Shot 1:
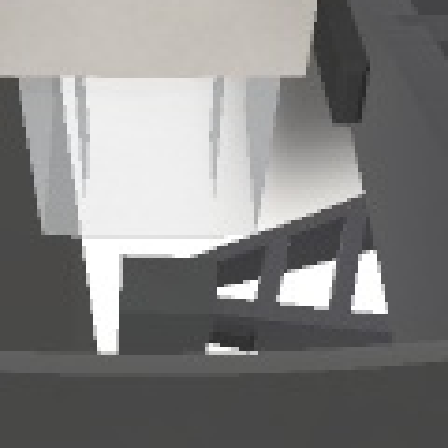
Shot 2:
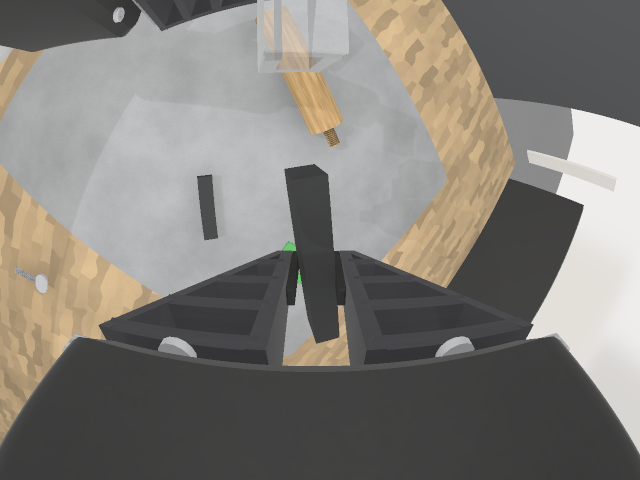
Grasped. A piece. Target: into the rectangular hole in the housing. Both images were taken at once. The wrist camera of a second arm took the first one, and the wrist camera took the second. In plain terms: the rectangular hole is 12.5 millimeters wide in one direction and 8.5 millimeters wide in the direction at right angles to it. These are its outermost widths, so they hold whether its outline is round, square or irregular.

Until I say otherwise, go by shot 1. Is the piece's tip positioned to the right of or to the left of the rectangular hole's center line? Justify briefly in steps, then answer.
Tip at (169, 284), rectangular hole at (149, 170)
Gap along the axis ≈ 25.1 mm
Pushed straight in, it lands at (173, 169)
Its miss has a component of 23.7 px right
Scale that way ≈ 9.92 px/mm
Offset = 23.7 / 9.92 = 2.4 mm
Answer: right
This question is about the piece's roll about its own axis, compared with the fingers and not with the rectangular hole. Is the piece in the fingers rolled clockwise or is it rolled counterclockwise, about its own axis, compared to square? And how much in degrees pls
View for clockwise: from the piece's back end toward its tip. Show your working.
Across its tip, its midline runs from (120, 282) to (216, 285)
Square in the fingers, that would run from (122, 271) to (215, 296)
So it's rolled about 15° clockwise
Answer: 15 degrees clockwise
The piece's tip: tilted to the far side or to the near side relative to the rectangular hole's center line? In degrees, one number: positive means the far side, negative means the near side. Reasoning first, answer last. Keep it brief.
Tip at (169, 284)
20 mm back along its center line: (160, 340)
If it were straight, that would be at (166, 350)
The difference has a component of 9.6 px to the far side
At about 6.35 px/mm, that's 9.6 / 6.35 = 1.5 mm
Its back end leans asin(1.5 / 20) = 4° that way, so its tip points to the near side
Answer: -4
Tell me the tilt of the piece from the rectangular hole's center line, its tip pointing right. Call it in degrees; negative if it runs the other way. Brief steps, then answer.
Tip at (169, 284)
20 mm back along its center line: (160, 340)
If it were straight, that would be at (166, 350)
The difference has a component of 6.6 px left
At about 7.24 px/mm, that's 6.6 / 7.24 = 0.9 mm
Its back end leans asin(0.9 / 20) = 3° that way, so its tip points right
Answer: 3
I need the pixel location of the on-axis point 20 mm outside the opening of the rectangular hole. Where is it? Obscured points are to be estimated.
(149, 265)
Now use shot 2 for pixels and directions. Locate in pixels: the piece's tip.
(304, 171)
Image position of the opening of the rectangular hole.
(297, 63)
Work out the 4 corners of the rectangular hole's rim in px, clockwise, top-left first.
(282, 56), (324, 57), (309, 69), (274, 69)
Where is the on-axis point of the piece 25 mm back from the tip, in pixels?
(315, 263)
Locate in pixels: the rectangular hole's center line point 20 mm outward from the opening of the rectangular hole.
(300, 148)
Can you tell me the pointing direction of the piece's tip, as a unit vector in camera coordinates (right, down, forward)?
[-0.09, -0.87, -0.49]
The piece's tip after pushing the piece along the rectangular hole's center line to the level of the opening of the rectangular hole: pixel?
(300, 61)
